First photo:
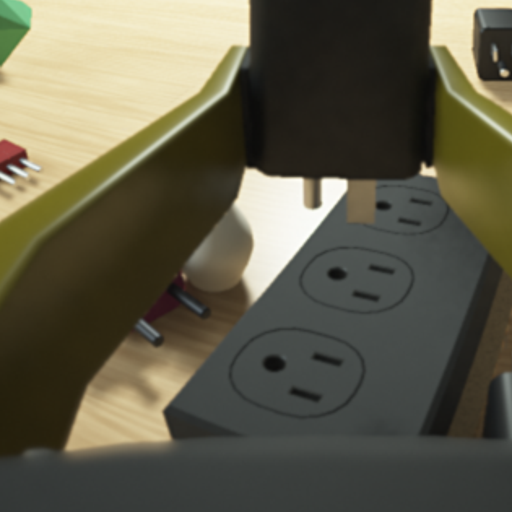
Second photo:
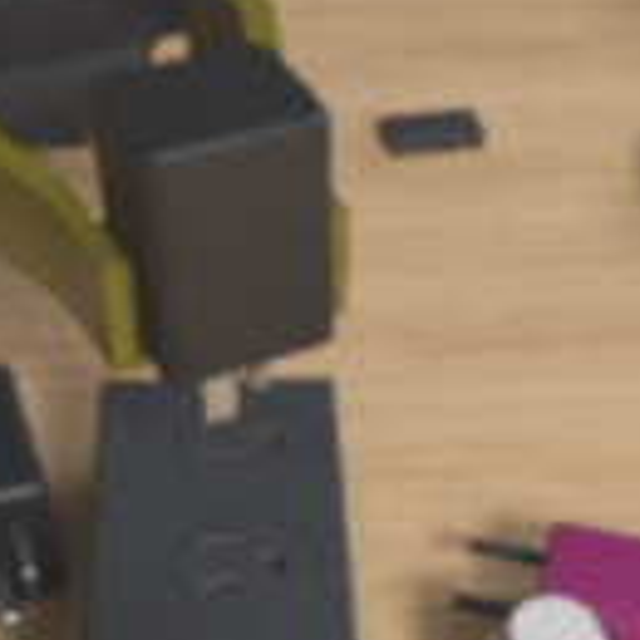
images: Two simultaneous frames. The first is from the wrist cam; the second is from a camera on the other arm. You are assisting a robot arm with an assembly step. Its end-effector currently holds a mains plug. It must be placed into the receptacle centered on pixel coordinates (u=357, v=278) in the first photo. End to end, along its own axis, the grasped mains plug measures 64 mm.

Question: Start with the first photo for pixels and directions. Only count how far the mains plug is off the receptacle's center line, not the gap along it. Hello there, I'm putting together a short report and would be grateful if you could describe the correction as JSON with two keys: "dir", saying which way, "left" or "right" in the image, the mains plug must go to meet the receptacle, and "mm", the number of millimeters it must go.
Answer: {"dir": "right", "mm": 4.3}
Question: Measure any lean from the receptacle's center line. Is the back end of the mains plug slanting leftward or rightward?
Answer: It slants rightward.
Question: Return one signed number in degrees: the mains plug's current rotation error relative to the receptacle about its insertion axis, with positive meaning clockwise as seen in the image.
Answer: -23
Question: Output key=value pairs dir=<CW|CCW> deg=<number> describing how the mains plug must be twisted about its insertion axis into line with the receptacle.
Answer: dir=CW deg=23
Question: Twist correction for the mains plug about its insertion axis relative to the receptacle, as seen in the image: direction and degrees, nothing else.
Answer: clockwise 23°
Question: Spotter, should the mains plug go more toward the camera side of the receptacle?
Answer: No
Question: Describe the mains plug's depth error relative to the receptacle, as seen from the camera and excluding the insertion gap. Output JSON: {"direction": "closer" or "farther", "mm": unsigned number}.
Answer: {"direction": "closer", "mm": 14.6}
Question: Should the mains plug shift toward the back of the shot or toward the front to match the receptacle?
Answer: Toward the back
